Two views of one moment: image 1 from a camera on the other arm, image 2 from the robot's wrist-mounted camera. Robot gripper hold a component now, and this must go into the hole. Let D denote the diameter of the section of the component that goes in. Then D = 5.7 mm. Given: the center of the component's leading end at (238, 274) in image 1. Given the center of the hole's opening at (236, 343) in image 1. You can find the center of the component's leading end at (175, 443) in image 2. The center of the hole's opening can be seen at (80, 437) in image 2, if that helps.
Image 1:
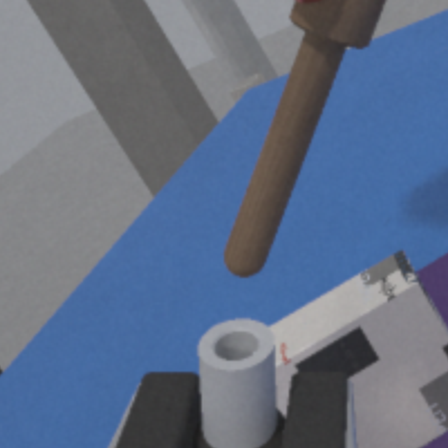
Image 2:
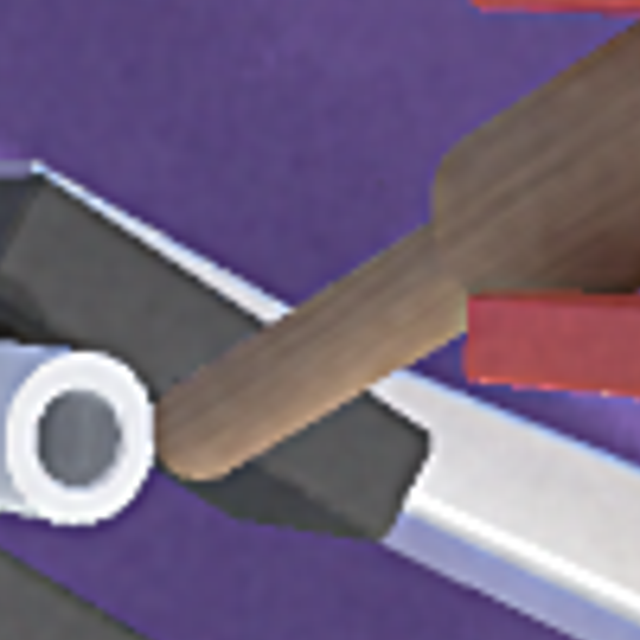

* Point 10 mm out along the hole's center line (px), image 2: (164, 452)
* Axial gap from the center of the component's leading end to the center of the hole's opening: 10.8 mm
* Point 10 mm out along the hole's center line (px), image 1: (234, 279)
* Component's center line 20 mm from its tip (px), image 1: (290, 134)
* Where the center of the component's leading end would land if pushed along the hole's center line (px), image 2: (83, 428)
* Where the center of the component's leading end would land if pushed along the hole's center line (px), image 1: (241, 343)
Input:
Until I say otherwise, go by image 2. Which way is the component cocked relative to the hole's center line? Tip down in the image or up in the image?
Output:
Down
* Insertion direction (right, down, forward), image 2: [-0.49, 0.02, 0.87]
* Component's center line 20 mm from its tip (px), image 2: (364, 327)
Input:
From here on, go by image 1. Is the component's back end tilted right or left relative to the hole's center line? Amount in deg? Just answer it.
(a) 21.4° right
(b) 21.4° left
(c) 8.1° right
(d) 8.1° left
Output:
a
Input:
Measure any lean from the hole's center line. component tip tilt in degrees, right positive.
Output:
-21.4
